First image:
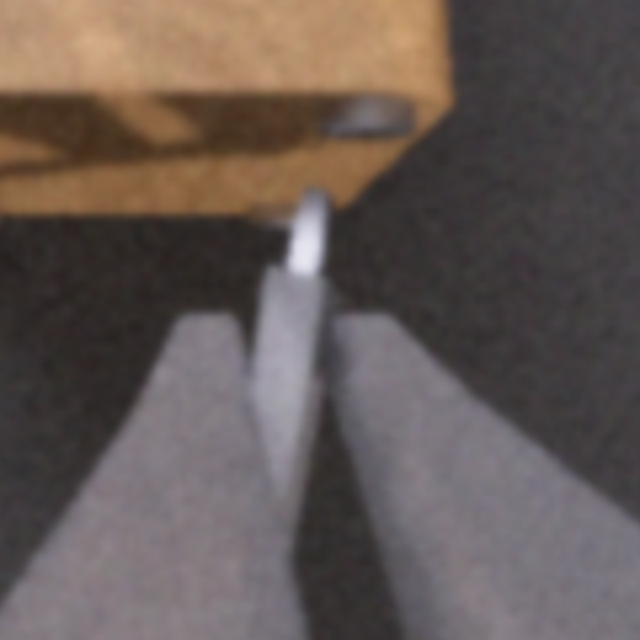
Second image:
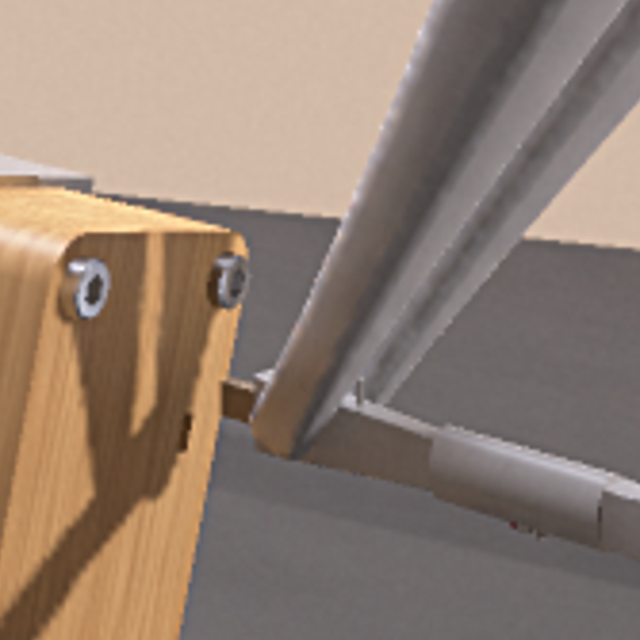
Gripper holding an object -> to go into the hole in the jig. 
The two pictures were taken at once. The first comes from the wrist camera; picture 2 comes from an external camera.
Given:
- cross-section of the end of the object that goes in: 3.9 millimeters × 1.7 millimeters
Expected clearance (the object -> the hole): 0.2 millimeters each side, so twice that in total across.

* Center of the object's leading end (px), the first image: (320, 192)
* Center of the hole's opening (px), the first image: (310, 144)
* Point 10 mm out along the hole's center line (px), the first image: (316, 288)
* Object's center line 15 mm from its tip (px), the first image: (281, 420)
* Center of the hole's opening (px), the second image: (185, 433)
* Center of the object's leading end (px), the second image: (225, 396)
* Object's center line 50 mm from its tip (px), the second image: (609, 513)
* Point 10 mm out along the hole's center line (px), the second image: (265, 455)
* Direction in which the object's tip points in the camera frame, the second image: [-0.74, -0.17, 0.65]
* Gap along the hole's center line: 4.0 mm
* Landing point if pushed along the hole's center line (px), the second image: (193, 387)
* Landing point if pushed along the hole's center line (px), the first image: (317, 133)
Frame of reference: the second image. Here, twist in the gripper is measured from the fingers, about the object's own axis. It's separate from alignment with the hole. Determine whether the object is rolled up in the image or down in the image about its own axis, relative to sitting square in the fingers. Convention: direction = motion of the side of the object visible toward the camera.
Down
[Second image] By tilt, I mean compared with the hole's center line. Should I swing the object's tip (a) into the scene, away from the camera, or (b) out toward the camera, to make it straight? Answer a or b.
b
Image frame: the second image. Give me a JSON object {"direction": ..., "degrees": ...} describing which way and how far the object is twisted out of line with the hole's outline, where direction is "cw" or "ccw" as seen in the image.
{"direction": "ccw", "degrees": 14}
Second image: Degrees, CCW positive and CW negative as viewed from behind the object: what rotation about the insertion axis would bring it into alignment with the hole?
-14°
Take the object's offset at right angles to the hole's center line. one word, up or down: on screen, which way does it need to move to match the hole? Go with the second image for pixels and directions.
down
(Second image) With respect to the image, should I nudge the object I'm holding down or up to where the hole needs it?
down
